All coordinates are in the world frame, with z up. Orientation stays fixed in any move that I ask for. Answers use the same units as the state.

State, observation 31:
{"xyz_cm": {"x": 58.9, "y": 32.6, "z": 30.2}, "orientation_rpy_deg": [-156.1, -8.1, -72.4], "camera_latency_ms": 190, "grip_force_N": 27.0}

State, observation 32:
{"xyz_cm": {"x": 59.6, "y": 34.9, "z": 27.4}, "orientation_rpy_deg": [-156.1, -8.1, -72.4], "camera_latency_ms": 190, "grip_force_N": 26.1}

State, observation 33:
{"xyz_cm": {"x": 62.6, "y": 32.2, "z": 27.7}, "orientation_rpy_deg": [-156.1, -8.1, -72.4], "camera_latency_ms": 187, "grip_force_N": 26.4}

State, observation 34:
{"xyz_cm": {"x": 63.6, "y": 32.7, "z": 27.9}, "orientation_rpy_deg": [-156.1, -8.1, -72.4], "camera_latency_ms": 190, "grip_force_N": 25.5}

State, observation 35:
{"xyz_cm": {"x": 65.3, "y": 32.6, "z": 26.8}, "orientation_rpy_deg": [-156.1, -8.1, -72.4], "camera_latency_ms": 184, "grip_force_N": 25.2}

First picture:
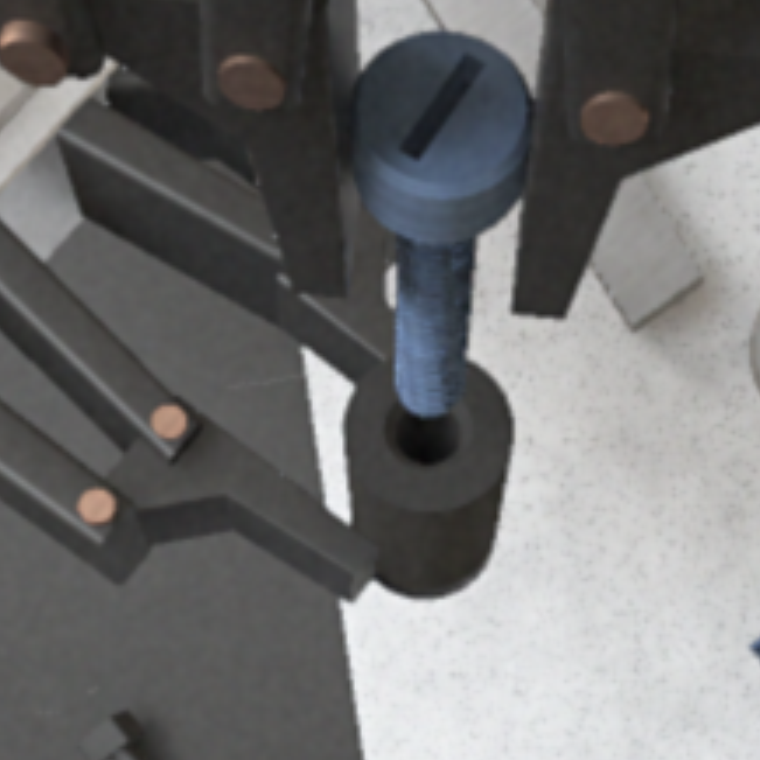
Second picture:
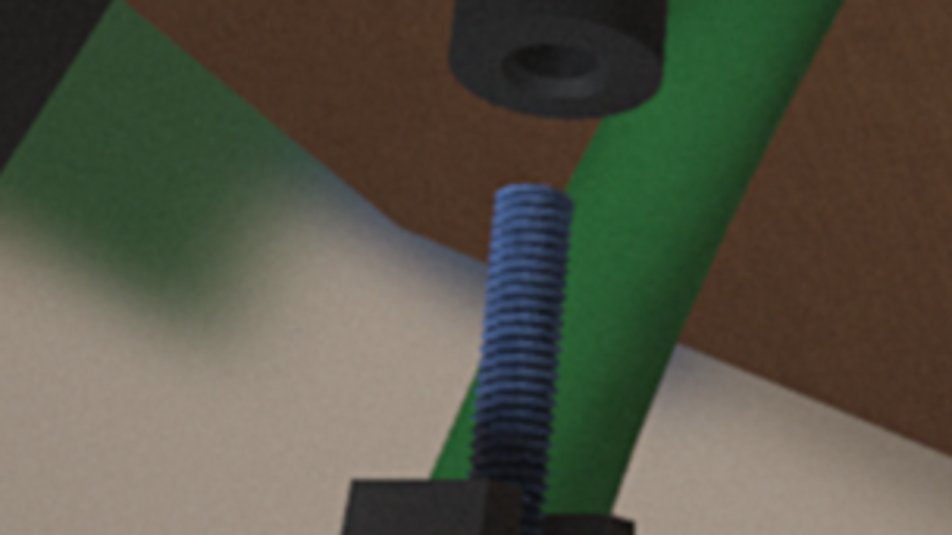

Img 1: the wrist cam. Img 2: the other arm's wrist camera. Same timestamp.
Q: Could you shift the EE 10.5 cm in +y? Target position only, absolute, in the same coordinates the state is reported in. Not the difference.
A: {"x": 65.3, "y": 43.1, "z": 26.8}

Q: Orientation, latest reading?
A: [-156.1, -8.1, -72.4]
